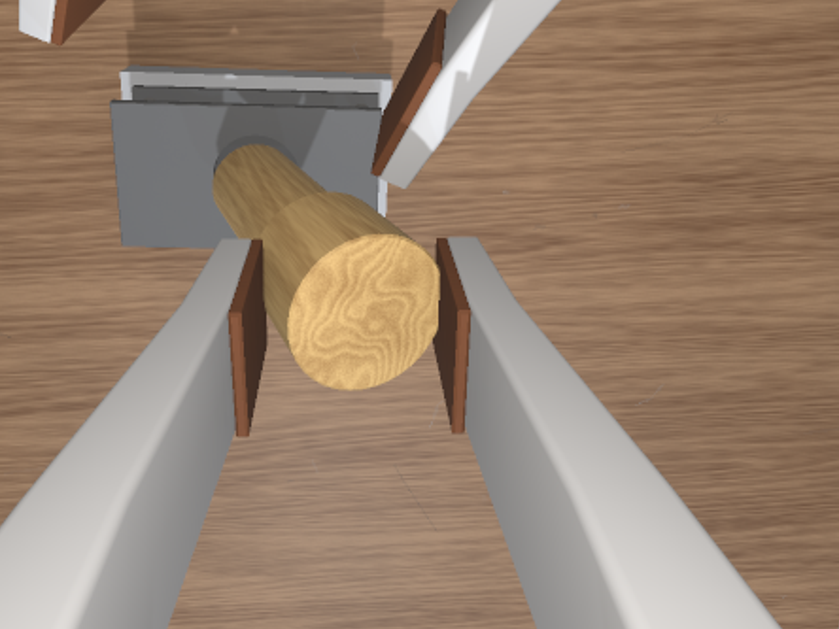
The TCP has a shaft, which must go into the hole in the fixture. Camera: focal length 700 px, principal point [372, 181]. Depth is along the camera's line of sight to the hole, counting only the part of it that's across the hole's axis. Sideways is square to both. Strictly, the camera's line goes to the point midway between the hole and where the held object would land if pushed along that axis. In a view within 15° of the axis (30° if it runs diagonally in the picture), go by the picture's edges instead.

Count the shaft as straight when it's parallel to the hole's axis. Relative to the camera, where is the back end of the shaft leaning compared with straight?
Toward the camera

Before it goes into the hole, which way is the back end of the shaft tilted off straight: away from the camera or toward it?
The back end is tilted 10° toward the camera.

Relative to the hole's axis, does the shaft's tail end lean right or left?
Right

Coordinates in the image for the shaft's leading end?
[254, 185]

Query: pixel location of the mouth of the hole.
[256, 177]

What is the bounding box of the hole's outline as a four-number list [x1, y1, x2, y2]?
[213, 135, 299, 217]

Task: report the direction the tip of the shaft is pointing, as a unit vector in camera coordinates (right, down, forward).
[-0.40, -0.28, 0.87]

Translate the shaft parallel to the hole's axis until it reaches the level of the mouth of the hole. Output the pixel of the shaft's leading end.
[257, 178]

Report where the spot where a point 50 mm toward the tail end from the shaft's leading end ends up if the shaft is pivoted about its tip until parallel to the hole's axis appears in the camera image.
[226, 258]
